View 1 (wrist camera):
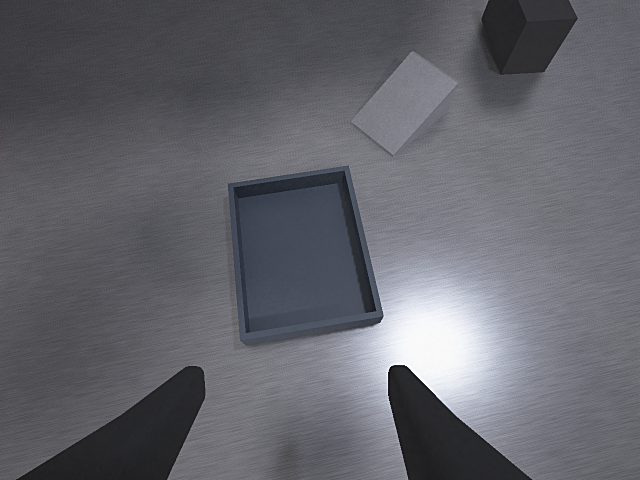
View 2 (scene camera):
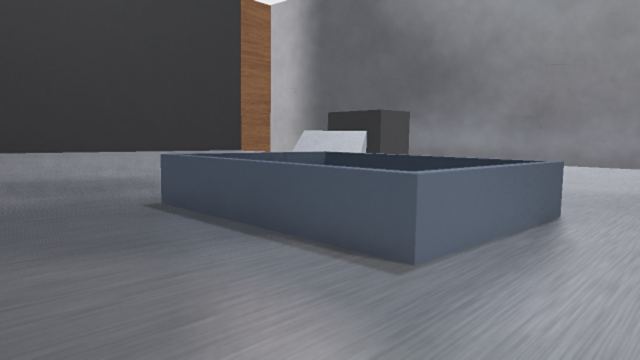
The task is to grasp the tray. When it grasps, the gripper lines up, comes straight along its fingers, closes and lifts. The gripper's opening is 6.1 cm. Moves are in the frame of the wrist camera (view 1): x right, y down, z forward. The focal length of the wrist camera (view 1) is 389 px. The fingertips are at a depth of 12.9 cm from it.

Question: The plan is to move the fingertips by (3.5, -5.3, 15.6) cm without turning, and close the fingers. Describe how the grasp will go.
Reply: It's held firmly, and lifts cleanly.

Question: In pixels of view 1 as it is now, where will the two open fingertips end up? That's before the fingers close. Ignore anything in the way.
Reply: (315, 232) and (399, 231)

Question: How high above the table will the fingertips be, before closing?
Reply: 1.0 cm

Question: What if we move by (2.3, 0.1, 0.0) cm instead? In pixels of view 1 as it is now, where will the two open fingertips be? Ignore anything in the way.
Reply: (274, 385) and (457, 384)

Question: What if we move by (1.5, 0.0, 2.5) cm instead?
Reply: (260, 359) and (413, 358)

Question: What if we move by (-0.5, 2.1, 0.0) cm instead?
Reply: (188, 446) and (371, 446)

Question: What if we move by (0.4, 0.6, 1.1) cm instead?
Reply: (224, 387) and (393, 386)
